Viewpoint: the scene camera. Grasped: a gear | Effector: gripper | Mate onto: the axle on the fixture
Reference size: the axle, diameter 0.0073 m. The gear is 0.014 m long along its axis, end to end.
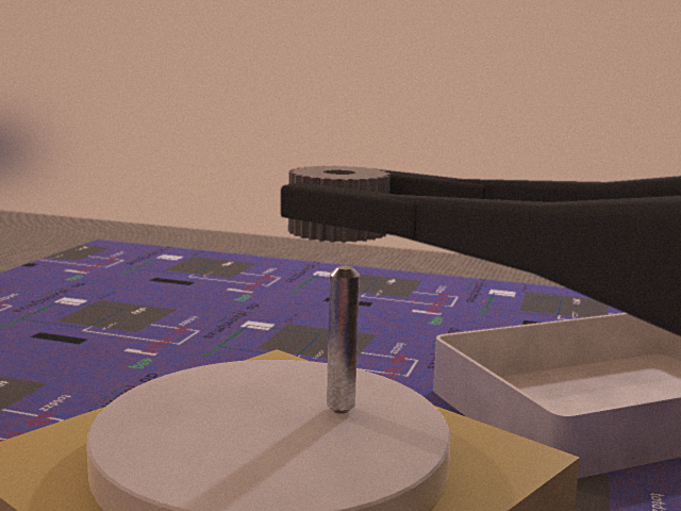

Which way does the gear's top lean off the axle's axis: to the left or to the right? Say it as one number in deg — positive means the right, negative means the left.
0
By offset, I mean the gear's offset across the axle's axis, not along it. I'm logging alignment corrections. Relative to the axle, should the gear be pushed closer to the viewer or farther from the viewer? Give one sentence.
It should be pushed farther from the viewer.
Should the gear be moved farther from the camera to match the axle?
Yes
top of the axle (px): [344, 267]
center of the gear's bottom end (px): [337, 231]
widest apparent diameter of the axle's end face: 16 px
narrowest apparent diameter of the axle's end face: 4 px
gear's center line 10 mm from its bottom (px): [339, 189]
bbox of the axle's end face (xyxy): [336, 265, 352, 269]
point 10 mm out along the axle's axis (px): [346, 227]
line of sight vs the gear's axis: 78°
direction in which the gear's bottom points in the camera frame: [-0.03, 0.97, 0.23]
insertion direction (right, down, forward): [-0.03, 0.97, 0.23]
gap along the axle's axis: 9.5 mm
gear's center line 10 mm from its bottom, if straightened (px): [339, 189]
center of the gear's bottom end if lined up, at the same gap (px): [346, 229]
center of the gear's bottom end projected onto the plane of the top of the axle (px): [336, 270]
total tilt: 0°
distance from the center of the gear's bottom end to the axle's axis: 3.6 mm
